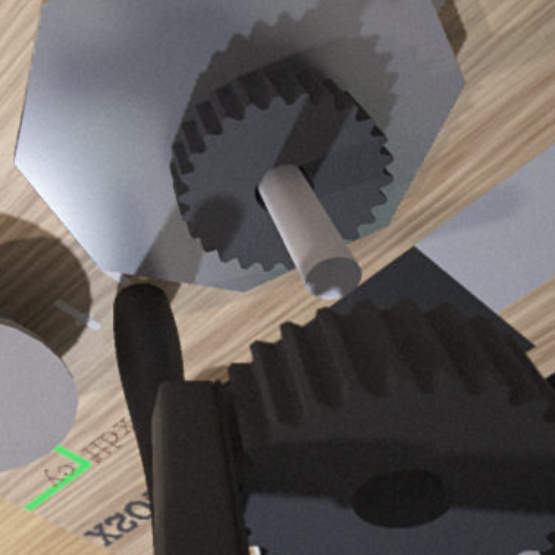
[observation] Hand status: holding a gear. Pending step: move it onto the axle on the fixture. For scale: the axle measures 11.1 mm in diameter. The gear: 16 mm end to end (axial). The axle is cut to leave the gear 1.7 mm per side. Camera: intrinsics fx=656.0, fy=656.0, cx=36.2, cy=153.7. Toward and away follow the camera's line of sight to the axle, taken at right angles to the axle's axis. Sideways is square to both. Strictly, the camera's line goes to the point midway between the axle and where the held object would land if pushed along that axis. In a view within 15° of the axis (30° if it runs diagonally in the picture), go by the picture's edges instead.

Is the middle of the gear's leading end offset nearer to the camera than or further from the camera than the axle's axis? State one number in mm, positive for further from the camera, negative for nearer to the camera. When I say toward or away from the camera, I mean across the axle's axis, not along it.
3.5
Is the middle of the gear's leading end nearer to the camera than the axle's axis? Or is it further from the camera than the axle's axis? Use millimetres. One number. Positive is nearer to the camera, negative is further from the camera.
-3.5
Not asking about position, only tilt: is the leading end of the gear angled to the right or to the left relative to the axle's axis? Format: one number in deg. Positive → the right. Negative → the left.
3
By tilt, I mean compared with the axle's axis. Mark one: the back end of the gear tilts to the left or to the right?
left
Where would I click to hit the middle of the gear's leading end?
(366, 412)
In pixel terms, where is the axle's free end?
(333, 278)
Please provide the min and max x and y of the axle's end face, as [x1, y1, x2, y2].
[305, 257, 361, 299]
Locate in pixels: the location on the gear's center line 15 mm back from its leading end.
(400, 495)
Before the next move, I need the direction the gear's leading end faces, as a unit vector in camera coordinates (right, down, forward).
[0.09, -0.50, 0.86]
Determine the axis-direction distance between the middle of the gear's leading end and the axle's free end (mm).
27.9 mm
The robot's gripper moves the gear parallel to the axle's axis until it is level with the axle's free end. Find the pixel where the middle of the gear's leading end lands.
(311, 300)
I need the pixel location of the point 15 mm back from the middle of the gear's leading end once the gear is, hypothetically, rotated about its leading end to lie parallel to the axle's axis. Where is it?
(406, 494)
